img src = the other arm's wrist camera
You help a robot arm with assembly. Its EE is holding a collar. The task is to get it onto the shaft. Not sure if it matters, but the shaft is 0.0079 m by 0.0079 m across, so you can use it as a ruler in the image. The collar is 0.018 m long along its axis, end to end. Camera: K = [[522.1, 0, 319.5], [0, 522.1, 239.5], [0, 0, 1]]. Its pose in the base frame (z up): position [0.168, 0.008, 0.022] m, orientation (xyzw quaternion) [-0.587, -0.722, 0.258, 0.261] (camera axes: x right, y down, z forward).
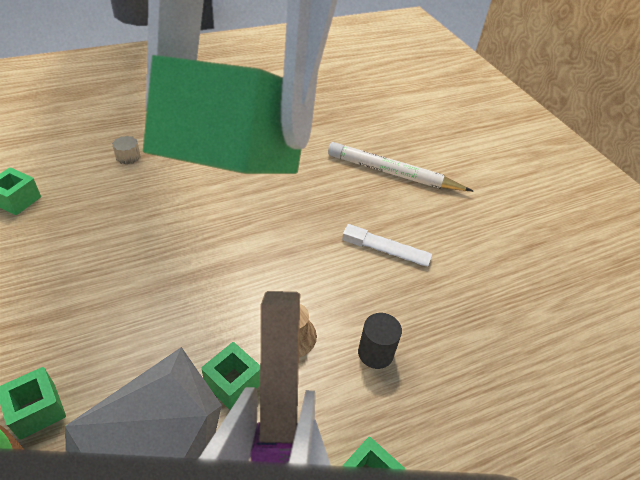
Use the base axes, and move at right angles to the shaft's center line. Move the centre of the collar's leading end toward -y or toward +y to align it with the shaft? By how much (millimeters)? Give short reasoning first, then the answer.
Move to the right ≈ 11.9 mm, along [-0.26, 0.97, -0.02]
Move further from the camera ≈ -2.7 mm, along [-0.79, -0.22, -0.58]
y: 11.9 × 0.97 + -2.7 × -0.22 = 12.1 mm
Answer: 12.1 mm +y

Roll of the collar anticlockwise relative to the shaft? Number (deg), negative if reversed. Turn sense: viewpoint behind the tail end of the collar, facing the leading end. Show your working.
Across its leading end, its midline runs from (177, 154) to (275, 174)
Matched to the shaft, that would run from (167, 154) to (281, 173)
So it's rolled about 22° clockwise
Answer: -22

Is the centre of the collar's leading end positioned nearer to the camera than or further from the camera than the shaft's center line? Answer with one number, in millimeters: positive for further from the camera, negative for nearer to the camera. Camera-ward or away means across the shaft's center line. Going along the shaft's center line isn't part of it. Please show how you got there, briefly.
Leading end at (224, 163), shaft at (281, 295)
Gap along the axis ≈ 27.5 mm
Pushed straight on, it lands at (225, 292)
Its miss has a component of 3.8 px further from the camera
Scale that way ≈ 1.43 px/mm
Offset = 3.8 / 1.43 = 2.7 mm
Answer: 2.7

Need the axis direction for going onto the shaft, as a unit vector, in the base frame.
[0.56, 0.13, -0.82]

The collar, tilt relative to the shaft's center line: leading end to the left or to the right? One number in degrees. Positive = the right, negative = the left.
-8

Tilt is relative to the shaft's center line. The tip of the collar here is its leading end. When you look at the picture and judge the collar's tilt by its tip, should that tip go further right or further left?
The tip should go further right.

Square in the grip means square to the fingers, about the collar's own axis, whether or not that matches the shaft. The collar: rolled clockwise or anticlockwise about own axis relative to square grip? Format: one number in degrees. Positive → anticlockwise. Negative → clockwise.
-8

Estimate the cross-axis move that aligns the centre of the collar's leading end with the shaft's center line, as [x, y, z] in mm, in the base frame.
[-1.0, 12.1, 1.3]

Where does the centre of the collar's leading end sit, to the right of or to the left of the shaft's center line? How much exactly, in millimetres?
11.9 mm left

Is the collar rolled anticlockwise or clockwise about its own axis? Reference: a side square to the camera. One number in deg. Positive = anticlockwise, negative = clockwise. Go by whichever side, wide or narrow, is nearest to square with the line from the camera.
-32
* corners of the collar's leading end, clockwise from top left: (139, 152), (209, 155), (299, 173), (244, 174)
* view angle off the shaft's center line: 72°
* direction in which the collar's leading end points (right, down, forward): [-0.16, 0.97, 0.19]
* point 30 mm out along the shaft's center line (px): (283, 153)
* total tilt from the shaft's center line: 8°
